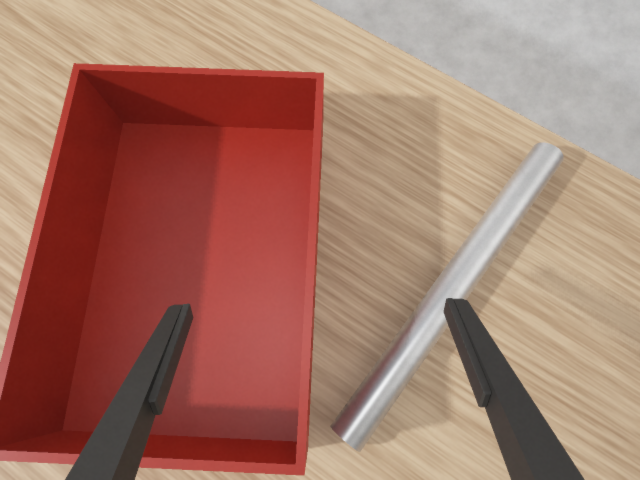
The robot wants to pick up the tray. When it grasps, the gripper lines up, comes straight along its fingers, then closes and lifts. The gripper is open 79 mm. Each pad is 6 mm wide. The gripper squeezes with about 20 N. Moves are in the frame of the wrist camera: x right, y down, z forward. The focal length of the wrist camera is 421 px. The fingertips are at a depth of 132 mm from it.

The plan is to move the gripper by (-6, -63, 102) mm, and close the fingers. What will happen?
It's held firmly, and lifts cleanly.

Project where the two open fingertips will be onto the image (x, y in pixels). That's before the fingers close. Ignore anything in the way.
(236, 165) and (378, 162)

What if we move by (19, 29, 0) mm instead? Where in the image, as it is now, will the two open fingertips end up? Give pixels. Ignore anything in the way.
(254, 403) and (506, 398)

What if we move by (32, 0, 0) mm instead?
(294, 310) and (546, 304)
